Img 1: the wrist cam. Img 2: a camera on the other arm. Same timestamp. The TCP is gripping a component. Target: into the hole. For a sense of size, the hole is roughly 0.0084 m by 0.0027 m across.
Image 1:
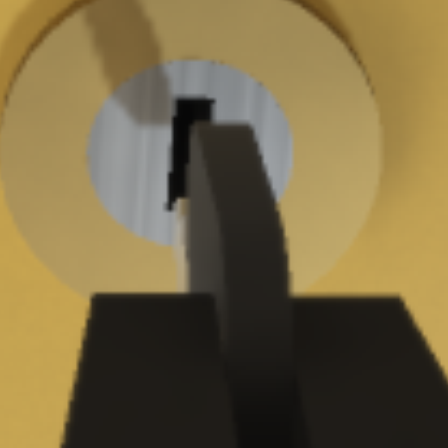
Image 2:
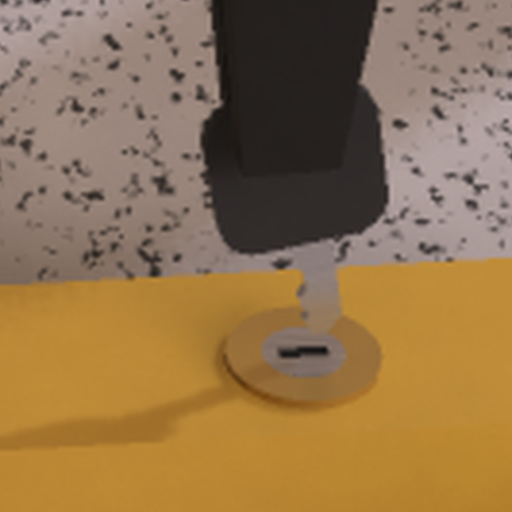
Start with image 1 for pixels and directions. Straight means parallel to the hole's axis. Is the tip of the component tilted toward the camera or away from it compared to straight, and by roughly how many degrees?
Away from the camera, 9°
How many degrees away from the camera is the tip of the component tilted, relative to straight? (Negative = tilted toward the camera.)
9°
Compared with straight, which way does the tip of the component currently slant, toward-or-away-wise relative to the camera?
Away from the camera
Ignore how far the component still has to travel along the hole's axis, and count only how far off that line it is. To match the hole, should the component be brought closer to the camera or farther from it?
Closer
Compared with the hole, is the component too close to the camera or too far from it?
Too far
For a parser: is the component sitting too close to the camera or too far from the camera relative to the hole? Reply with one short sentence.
It is too far from the camera.
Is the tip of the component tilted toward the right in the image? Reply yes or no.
no
